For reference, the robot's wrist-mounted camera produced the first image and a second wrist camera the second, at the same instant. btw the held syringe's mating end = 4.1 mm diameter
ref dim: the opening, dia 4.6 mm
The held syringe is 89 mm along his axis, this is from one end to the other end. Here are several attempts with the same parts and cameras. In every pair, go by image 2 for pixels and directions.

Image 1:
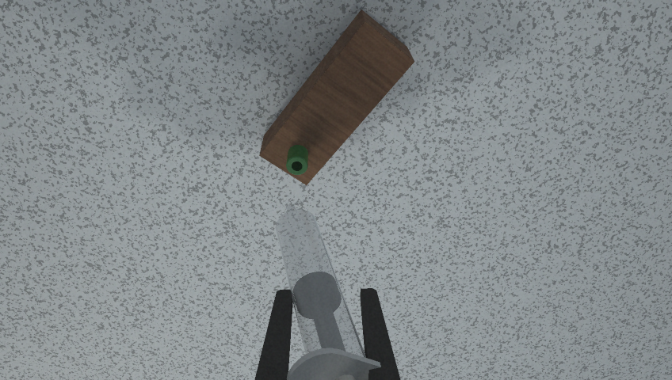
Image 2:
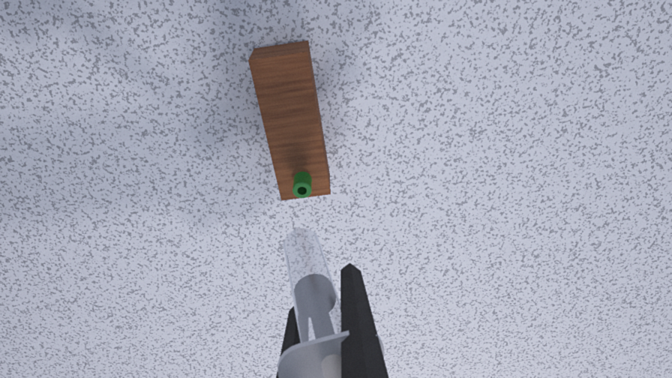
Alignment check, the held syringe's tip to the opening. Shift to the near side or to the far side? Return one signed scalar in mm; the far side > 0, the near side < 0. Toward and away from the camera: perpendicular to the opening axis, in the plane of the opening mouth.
-0.8
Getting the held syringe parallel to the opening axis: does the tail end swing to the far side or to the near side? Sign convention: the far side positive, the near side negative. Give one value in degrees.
10
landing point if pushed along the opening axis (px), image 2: (300, 192)

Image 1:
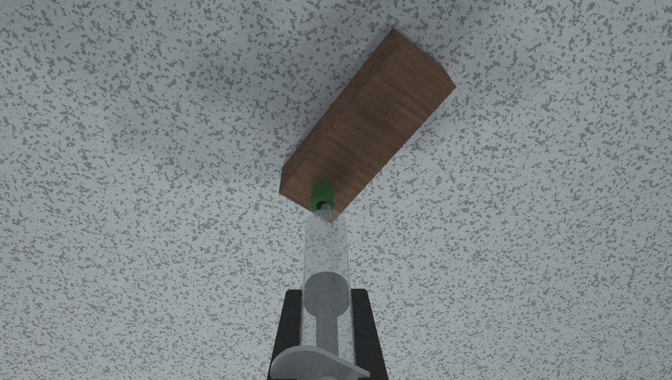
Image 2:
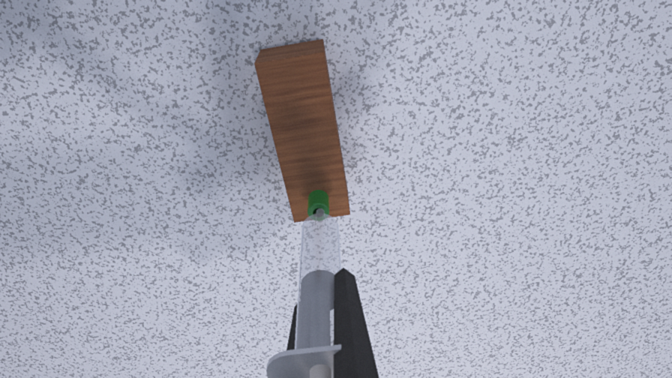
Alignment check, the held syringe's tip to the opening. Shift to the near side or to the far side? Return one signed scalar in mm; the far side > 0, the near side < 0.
0.9
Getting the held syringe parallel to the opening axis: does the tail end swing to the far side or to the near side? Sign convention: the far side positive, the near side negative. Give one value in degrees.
0
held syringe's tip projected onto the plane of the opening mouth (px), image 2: (320, 210)

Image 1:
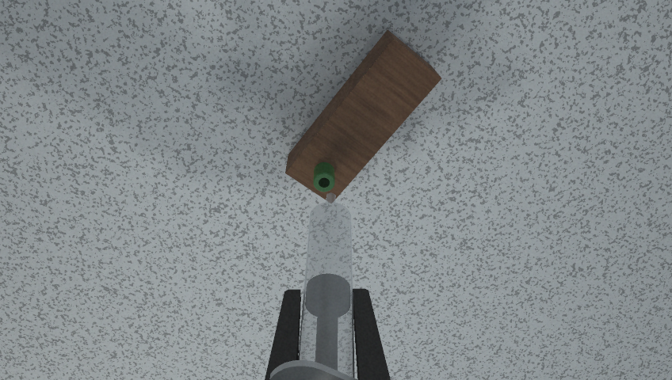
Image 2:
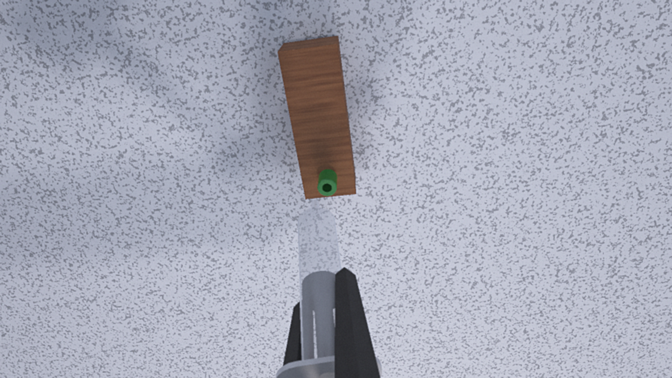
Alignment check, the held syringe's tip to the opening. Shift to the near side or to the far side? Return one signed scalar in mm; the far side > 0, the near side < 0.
6.7
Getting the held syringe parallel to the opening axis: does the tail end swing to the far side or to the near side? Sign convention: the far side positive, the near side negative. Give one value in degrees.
-9
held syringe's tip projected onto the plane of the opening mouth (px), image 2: (318, 173)

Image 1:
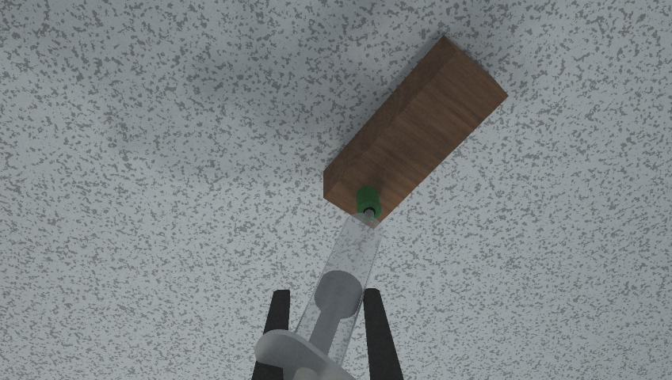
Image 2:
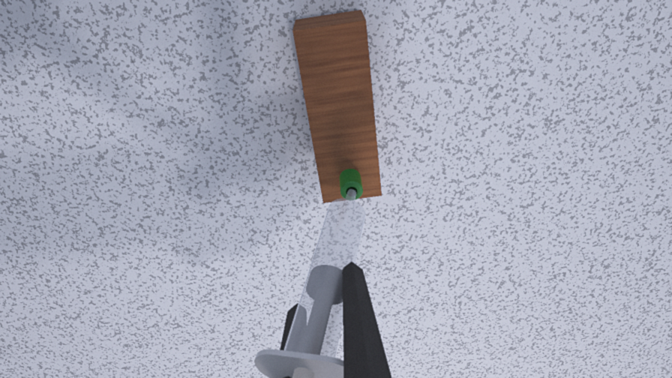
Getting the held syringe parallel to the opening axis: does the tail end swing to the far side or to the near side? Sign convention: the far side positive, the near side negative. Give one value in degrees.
-8
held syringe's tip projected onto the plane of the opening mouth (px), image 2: (351, 191)
